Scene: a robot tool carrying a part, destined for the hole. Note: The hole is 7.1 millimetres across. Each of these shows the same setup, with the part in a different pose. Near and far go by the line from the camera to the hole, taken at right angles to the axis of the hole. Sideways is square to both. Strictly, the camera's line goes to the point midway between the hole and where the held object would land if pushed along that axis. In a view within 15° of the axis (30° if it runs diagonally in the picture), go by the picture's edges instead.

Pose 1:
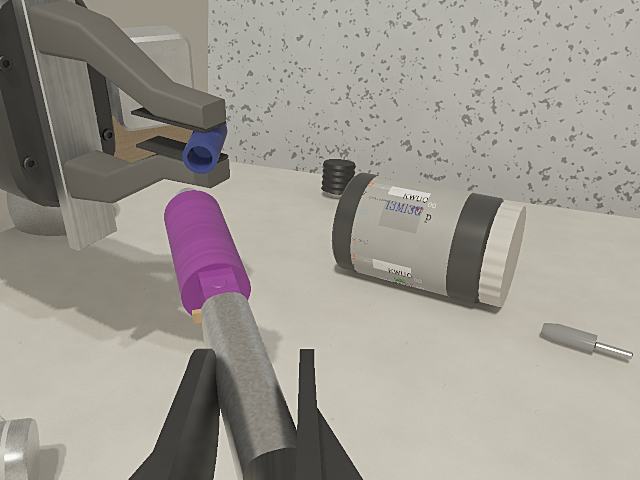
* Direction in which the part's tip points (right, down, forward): [-0.32, -0.49, 0.81]

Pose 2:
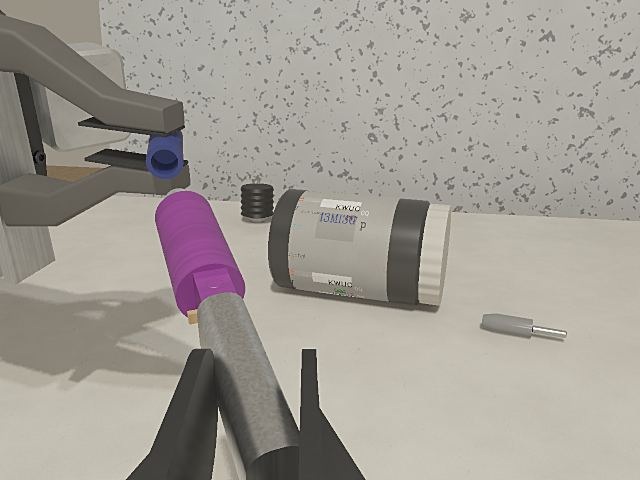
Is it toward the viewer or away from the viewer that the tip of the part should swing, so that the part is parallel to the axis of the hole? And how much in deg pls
2° away
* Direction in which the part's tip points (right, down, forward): [-0.35, -0.48, 0.80]

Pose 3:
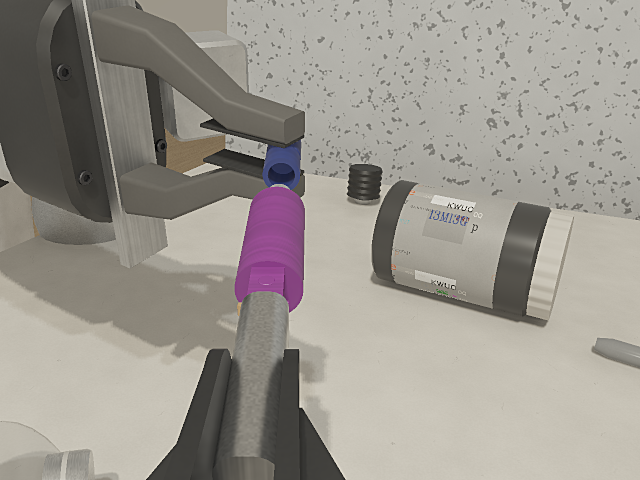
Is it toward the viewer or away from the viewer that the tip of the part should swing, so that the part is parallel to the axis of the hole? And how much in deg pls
0°
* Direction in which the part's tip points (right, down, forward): [-0.01, -0.51, 0.86]

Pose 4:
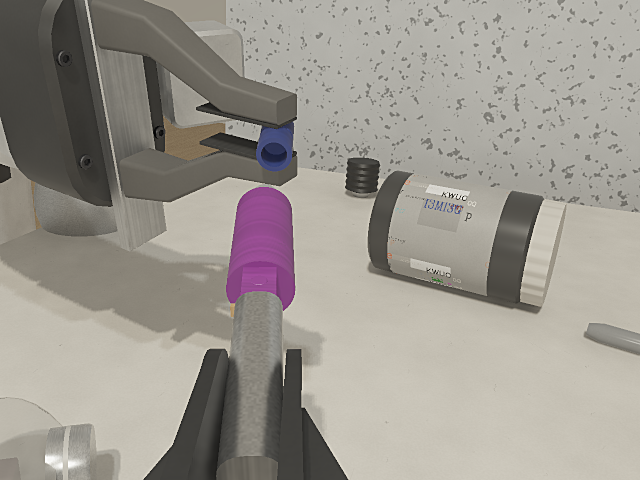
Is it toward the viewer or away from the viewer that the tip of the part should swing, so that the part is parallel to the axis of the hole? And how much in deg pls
1° toward
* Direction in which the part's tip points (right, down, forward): [-0.06, -0.50, 0.86]
